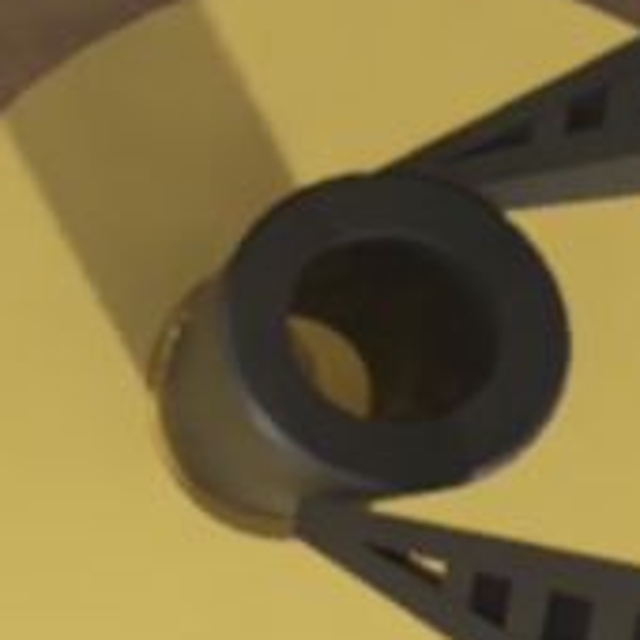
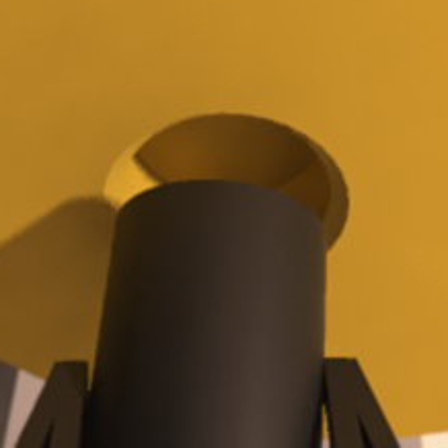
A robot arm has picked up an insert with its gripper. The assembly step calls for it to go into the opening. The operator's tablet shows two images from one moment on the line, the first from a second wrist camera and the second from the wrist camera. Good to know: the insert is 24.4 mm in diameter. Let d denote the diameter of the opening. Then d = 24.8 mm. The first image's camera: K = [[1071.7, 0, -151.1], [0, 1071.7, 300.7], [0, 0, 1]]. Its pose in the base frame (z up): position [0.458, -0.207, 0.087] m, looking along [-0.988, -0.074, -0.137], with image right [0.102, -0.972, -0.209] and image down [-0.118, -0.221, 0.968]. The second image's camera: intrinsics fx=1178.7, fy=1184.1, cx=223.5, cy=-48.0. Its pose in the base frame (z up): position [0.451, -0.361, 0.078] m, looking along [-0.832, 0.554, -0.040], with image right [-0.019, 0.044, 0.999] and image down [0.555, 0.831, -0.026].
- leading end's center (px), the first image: [291, 389]
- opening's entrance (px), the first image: [280, 397]
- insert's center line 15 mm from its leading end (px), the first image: [335, 360]
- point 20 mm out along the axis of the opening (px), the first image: [400, 390]
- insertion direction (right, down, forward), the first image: [-0.10, 0.12, 0.99]
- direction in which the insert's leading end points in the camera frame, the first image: [0.14, 0.24, 0.96]
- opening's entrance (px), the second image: [226, 206]
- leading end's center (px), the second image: [220, 233]
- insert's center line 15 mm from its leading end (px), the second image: [209, 362]
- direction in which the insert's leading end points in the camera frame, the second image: [0.08, -0.76, 0.65]
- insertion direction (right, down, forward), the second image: [0.02, -0.56, 0.83]
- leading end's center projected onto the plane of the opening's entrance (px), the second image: [221, 211]
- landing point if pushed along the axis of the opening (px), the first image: [274, 390]

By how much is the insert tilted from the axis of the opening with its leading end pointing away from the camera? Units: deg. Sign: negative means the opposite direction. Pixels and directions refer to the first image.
14

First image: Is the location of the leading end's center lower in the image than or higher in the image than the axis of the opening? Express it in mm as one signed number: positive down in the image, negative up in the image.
-1

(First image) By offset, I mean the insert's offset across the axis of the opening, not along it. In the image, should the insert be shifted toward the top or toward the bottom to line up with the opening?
Toward the bottom

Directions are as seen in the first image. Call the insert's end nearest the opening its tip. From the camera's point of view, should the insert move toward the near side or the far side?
Toward the far side.

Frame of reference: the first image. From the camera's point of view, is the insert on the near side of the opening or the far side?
The near side.

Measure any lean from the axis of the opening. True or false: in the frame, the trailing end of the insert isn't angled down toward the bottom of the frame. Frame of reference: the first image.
True

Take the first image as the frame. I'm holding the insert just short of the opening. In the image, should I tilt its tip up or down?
Up

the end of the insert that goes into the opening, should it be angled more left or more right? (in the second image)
left
